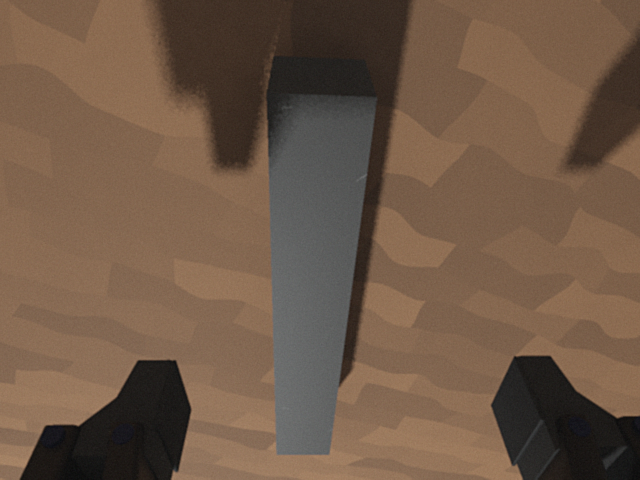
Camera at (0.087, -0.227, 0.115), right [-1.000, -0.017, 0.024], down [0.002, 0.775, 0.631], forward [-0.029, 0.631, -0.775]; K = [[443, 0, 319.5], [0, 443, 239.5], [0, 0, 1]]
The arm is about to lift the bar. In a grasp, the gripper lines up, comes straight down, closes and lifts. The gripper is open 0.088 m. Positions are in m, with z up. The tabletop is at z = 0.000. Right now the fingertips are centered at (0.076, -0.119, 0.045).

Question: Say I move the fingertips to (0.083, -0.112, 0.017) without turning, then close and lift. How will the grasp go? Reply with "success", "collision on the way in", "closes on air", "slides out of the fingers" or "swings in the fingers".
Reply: success

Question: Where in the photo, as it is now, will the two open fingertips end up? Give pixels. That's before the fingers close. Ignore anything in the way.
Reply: (184, 324) and (447, 321)

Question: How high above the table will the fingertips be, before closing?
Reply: 0.017 m
